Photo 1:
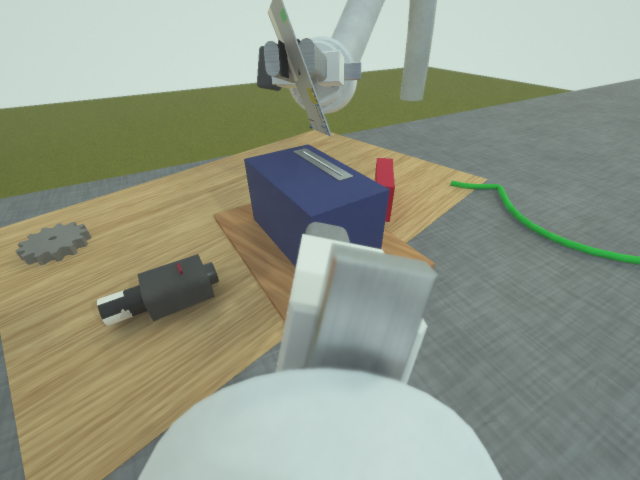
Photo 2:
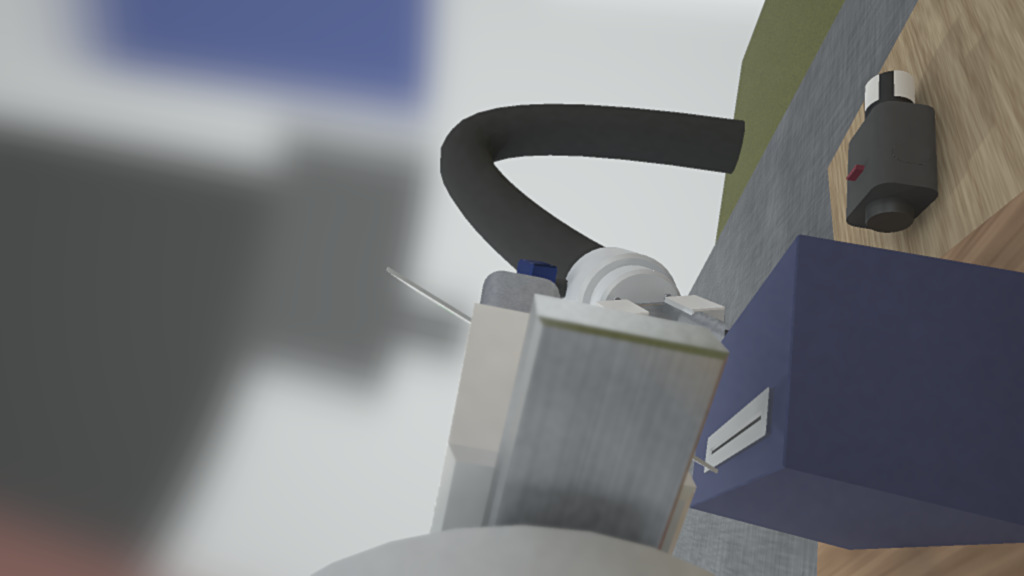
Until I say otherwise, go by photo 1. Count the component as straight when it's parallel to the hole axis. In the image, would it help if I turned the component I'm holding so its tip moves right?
No
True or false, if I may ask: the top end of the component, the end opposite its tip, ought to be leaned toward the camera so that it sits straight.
True
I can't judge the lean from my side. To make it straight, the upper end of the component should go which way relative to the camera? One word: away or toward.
toward
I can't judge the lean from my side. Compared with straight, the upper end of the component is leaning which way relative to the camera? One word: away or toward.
away
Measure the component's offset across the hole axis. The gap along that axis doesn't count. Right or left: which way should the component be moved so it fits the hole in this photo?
left
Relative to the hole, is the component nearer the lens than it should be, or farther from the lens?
Farther
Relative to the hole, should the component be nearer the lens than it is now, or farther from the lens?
Nearer
